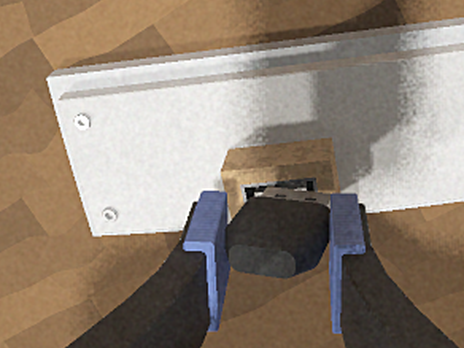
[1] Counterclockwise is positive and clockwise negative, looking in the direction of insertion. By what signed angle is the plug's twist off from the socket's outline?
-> -9°
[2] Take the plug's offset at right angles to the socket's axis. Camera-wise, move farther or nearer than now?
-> Farther
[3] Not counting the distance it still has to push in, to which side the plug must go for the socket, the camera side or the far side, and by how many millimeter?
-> To the far side, 2 mm.
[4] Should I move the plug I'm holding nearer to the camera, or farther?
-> I should move it farther.
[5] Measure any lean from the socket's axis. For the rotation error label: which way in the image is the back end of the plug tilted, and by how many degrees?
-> Left, 11°
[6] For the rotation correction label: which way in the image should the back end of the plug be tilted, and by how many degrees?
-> Right, 11°
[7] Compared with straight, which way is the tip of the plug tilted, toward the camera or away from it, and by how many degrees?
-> Away from the camera, 4°
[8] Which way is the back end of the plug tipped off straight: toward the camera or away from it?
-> The back end is tipped toward the camera.
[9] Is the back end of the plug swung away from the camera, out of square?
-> No
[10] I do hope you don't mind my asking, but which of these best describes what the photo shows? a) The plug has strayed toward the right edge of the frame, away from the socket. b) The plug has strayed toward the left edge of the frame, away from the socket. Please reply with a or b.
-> a
